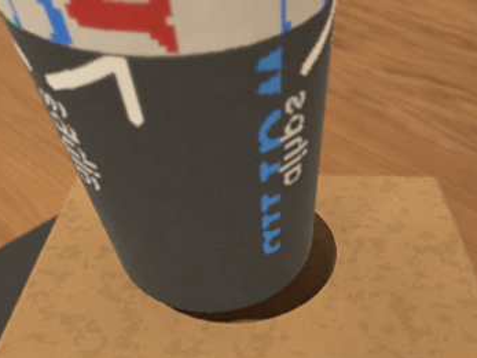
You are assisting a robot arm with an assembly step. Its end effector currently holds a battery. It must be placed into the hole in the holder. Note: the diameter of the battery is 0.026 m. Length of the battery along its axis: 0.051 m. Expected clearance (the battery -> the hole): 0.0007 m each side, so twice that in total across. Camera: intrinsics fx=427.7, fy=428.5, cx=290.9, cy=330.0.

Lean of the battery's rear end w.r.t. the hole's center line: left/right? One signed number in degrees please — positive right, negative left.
-1.5
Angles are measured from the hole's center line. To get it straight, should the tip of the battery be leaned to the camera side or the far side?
Lean it 6.3° to the camera side.
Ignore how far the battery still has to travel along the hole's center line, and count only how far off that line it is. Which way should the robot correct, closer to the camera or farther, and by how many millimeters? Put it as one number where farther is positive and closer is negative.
-0.8 mm
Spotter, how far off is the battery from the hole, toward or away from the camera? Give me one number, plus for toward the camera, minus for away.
-0.8 mm
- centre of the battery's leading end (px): [216, 234]
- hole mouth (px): [238, 246]
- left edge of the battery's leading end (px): [119, 243]
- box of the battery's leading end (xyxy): [119, 171, 311, 313]
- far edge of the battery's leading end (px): [211, 171]
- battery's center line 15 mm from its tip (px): [200, 134]
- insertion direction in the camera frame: [-0.04, 0.61, 0.79]
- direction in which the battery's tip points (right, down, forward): [-0.03, 0.51, 0.86]
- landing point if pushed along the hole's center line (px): [218, 243]
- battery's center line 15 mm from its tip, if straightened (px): [203, 125]
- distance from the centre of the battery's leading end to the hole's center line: 2.9 mm
